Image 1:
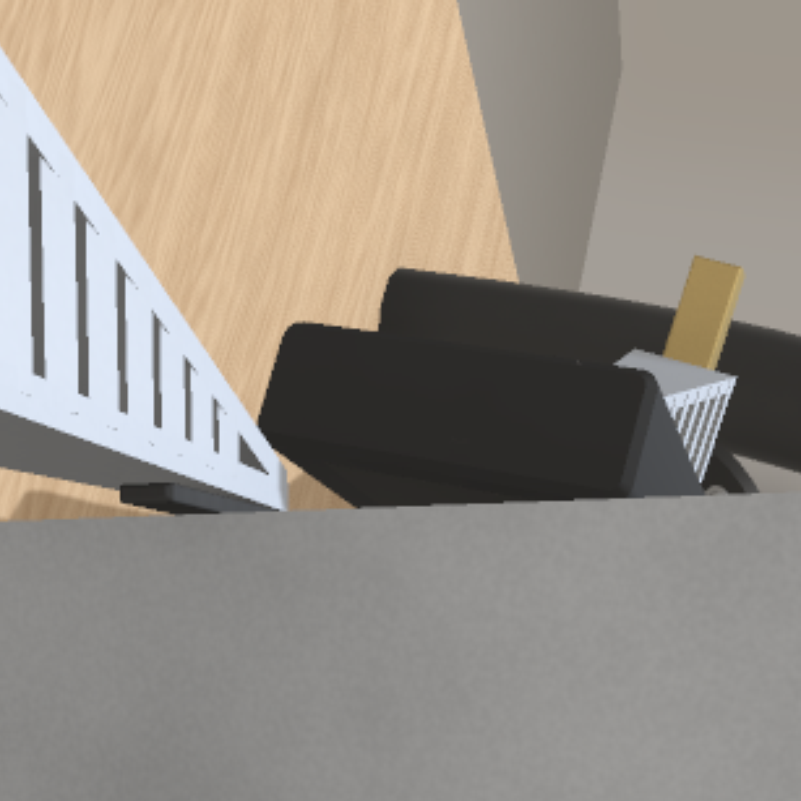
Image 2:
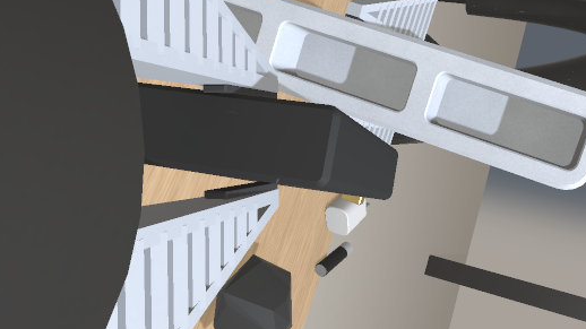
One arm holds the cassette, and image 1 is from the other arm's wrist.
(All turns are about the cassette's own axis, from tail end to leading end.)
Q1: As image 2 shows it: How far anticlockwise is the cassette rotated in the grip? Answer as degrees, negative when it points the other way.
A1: -7
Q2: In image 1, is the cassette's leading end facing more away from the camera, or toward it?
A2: Toward
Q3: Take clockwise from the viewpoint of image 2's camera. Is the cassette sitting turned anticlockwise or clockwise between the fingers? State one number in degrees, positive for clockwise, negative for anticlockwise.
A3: +7
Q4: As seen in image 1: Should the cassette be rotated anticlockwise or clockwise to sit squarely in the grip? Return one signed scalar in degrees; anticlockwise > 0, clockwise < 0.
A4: -7
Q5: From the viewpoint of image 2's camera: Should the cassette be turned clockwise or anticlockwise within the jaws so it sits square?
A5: Anticlockwise
